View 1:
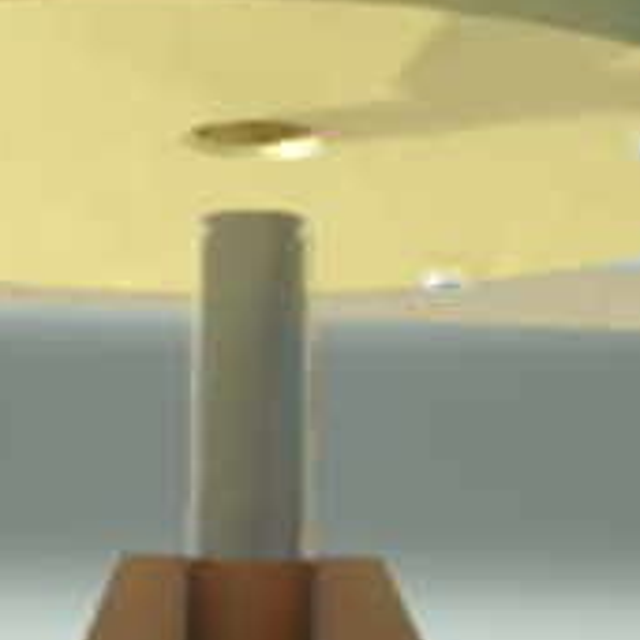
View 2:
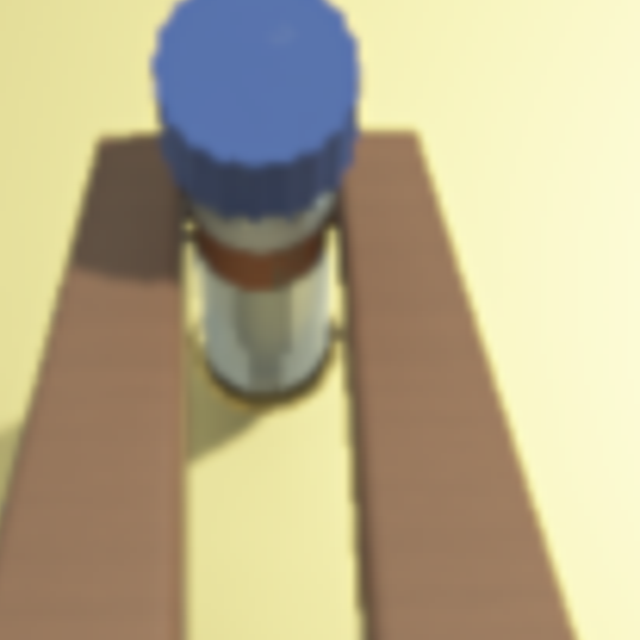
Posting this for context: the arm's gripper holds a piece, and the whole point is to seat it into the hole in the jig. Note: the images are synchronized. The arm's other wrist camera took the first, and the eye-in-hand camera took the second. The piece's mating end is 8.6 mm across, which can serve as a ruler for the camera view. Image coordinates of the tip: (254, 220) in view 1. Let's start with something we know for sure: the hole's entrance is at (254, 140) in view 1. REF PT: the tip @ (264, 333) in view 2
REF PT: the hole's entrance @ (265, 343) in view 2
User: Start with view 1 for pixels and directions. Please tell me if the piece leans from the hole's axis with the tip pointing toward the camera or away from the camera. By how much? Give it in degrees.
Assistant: 0°
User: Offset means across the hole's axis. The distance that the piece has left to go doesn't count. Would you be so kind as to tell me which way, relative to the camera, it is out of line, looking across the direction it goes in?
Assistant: Toward the camera
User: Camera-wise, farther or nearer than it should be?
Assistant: Nearer
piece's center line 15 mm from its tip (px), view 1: (251, 430)
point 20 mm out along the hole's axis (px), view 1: (251, 416)
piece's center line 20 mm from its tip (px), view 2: (262, 244)
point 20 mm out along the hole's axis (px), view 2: (262, 258)
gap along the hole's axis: 6.0 mm
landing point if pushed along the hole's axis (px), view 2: (265, 357)
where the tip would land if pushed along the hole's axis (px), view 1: (255, 136)
